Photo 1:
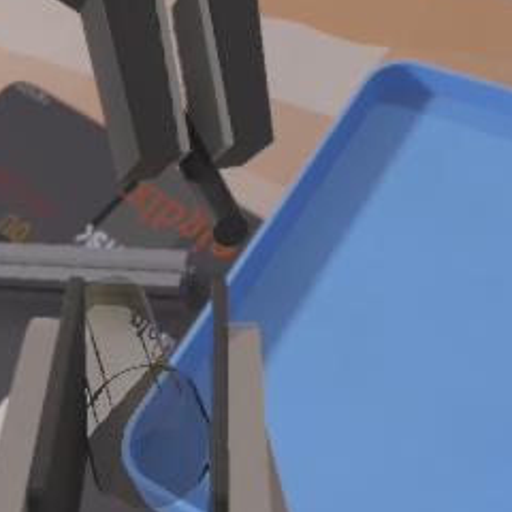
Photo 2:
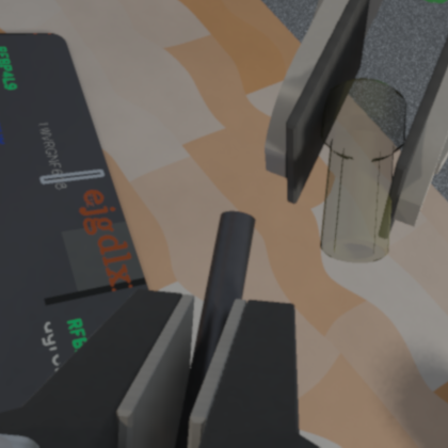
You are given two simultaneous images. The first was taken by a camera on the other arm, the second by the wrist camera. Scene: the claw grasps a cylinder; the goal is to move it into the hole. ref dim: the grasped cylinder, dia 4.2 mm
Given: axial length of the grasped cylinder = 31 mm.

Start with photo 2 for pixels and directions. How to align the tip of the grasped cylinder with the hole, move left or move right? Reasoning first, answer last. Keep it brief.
Leading end at [238, 218], hole at [354, 251]
Gap along the axis ≈ 0.2 mm
Pushed straight in, it lands at [238, 216]
Its miss has a component of 118.9 px left
Scale that way ≈ 8.12 px/mm
Offset = 118.9 / 8.12 = 14.6 mm
So: Right
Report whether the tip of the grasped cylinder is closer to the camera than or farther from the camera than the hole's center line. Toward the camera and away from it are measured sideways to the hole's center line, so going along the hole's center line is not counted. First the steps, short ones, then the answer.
Photo 2: leading end at [238, 218], hole at [354, 251]
Photo 1: leading end at [231, 230], hole at [107, 308]
Let g be the gap along the axis, d the offset away from photo 2's camera, and s the offset to the right in photo 2
s ≈ -14.6 mm
In photo 2 it looks -2.8 mm out along the axis: 0.93 g + 0.37 d + 0.03 s = -2.8
In photo 1 it looks 3.1 mm out along the axis: 0.62 g - 0.77 d + 0.16 s = 3.1
Solving: g = 0.2 mm, d = -6.9 mm
So: Closer
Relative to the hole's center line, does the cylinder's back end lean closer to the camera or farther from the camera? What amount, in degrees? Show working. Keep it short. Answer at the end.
If it were straight, the cylinder would be seen about 67° from end-on
It's seen about 69° from end-on
Its back end leans 69 - 67 = 2° farther from the camera, so its leading end points closer to the camera
So: 2 degrees farther
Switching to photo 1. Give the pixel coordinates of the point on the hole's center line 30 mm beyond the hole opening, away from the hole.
[63, 171]
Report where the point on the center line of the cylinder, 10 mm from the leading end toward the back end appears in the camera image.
[207, 186]
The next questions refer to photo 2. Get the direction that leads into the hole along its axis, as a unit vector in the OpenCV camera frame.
[0.08, -0.85, 0.52]
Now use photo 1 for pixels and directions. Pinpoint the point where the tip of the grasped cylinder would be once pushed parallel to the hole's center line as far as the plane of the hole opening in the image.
[231, 231]
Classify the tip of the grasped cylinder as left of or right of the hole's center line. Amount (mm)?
16.0 mm right
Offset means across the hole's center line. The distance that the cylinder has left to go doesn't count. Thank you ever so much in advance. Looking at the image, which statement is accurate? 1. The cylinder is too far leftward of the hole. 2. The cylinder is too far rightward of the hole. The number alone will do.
2
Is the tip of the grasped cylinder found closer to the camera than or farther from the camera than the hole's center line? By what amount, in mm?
2.3 mm closer
